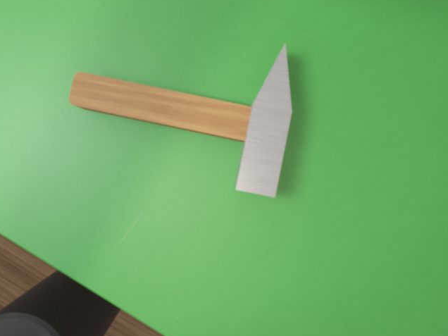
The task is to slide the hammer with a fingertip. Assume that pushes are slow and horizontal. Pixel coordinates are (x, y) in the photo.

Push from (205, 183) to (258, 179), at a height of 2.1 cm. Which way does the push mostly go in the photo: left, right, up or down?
right

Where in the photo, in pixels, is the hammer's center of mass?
(257, 131)

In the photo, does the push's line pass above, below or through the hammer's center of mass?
Below it

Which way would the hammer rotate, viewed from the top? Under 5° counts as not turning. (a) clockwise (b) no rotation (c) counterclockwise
c
